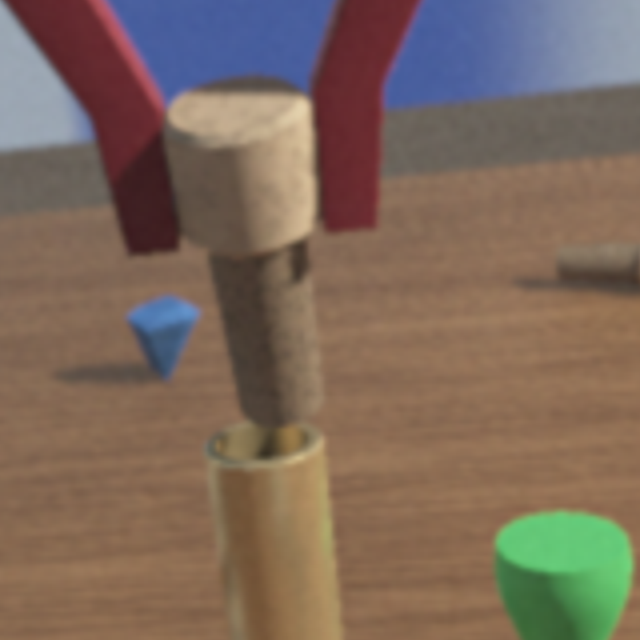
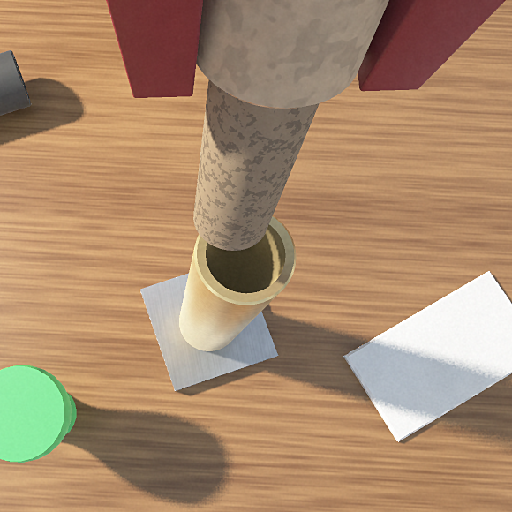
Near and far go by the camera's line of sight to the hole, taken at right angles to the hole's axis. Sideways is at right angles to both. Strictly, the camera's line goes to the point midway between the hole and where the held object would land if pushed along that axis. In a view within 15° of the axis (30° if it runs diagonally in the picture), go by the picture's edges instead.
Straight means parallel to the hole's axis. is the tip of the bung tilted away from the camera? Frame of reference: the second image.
no

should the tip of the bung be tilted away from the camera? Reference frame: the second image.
yes

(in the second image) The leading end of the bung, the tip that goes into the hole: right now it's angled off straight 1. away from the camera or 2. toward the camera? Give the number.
2

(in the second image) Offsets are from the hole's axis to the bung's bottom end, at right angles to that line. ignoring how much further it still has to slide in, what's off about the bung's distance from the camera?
it's too far

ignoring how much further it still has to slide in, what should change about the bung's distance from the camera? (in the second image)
make it closer

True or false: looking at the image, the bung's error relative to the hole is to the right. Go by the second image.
False
